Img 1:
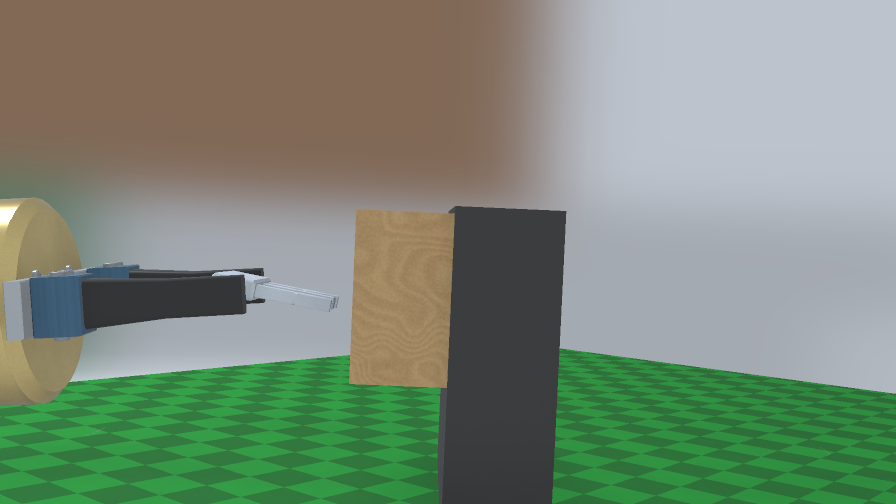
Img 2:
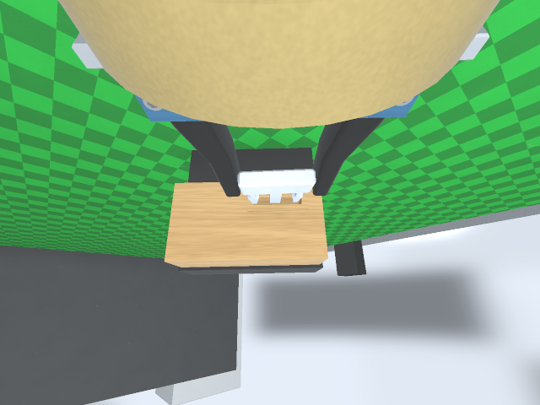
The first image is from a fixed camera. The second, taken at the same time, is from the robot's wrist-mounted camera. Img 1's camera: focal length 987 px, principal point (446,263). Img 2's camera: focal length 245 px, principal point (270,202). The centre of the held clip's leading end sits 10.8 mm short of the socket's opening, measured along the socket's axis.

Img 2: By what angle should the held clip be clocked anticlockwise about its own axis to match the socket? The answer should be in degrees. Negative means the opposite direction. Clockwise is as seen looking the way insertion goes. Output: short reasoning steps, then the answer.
Across its leading end, its midline runs from (252,200) to (297,198)
Matched to the socket, that would run from (252,199) to (297,198)
So it's rolled about 1° anticlockwise
Answer: -1
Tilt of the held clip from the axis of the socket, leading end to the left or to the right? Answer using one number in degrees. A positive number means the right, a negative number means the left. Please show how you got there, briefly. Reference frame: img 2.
Leading end at (274,199)
30 mm back along its center line: (276,186)
If it were straight, that would be at (275,178)
The difference has a component of 1.1 px to the right
At about 1.9 px/mm, that's 1.1 / 1.9 = 0.6 mm
Its tail end leans asin(0.6 / 30) = 1° that way, so its leading end points to the left
Answer: -1
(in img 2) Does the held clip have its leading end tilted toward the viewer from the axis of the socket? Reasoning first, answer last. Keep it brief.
If it were straight, the held clip would be seen about 22° from end-on
It's seen about 13° from end-on
Its tail end leans 22 - 13 = 9° toward the viewer, so its leading end points away from the viewer
Answer: No
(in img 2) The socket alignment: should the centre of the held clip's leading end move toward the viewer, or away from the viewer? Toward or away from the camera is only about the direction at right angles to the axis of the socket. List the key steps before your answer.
Img 2: leading end at (274,199), socket at (277,200)
Img 1: leading end at (334,303), socket at (361,312)
Let g be the gap along the axis, d the offset away from img 2's camera, and s the offset to the right in img 2
s ≈ -1.7 mm
In img 2 it looks 0.9 mm out along the axis: 0.37 g + 0.93 d + 0.01 s = 0.9
In img 1 it looks 10.9 mm out along the axis: 1.0 g - 0.01 d - 0.06 s = 10.9
Solving: g = 10.8 mm, d = -3.3 mm
Answer: Away
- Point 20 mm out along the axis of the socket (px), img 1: (310,310)
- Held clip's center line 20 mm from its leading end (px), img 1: (283,293)
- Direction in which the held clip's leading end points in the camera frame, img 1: [0.98, 0.20, 0.01]
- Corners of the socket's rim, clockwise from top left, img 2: (253,197), (301,196), (301,204), (253,205)
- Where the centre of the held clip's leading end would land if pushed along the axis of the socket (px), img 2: (274,205)
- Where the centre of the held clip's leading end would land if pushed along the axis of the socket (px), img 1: (361,305)
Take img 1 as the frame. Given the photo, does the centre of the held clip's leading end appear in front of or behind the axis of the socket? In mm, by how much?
2.2 mm in front
